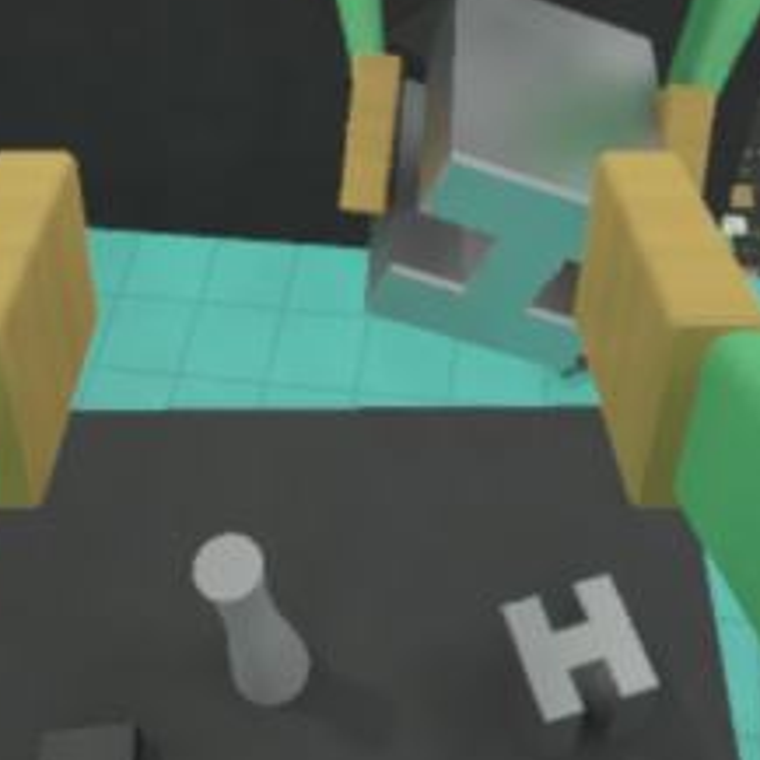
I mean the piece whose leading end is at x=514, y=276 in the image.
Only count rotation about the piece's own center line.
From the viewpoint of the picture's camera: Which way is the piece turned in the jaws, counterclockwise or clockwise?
clockwise

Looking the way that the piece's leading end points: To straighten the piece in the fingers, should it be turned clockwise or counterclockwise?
clockwise

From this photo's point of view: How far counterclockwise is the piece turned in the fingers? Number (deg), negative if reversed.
-16
